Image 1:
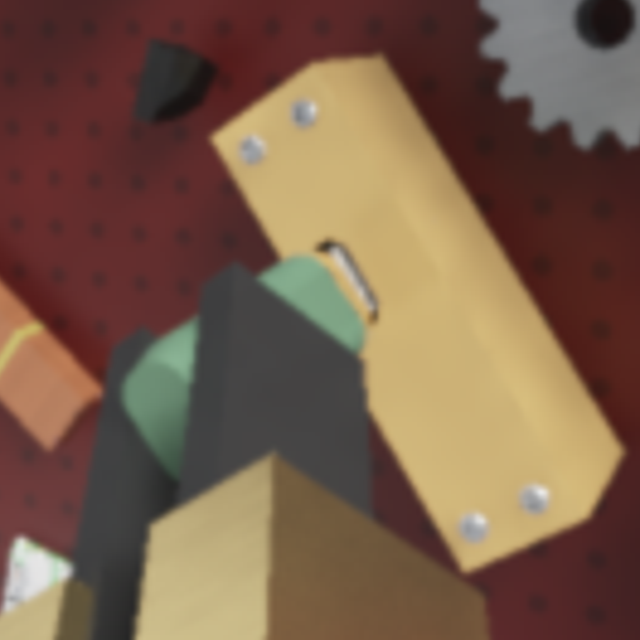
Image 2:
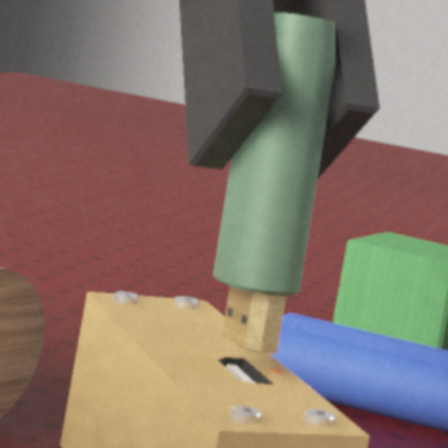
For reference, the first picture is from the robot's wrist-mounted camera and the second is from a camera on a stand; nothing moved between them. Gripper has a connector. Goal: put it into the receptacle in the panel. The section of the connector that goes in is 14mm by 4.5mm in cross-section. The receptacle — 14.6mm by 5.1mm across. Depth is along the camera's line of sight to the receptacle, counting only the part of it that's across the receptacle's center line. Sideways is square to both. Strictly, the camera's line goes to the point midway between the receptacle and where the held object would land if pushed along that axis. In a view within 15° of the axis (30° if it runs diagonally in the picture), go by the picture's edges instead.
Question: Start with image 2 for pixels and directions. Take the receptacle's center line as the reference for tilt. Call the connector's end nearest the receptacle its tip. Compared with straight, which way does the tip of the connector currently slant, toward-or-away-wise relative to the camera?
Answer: Toward the camera

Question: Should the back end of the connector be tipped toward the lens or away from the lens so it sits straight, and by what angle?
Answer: Toward the lens, 4°

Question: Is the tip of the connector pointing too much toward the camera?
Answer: Yes
